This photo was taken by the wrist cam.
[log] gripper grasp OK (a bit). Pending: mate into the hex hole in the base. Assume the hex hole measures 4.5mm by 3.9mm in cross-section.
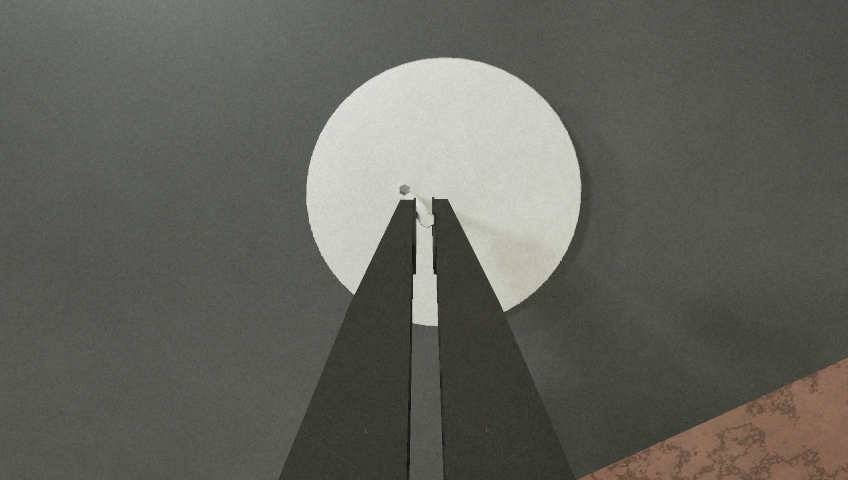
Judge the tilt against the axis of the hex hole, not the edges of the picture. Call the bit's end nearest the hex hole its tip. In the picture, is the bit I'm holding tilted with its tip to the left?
Yes

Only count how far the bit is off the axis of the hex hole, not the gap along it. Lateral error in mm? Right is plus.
2.1 mm

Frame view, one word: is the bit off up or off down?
down

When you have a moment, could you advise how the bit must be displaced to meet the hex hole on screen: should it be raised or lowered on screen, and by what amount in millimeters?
Raised, 2.0 mm

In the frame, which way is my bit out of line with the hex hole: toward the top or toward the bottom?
bottom

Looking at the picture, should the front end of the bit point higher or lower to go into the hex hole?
higher
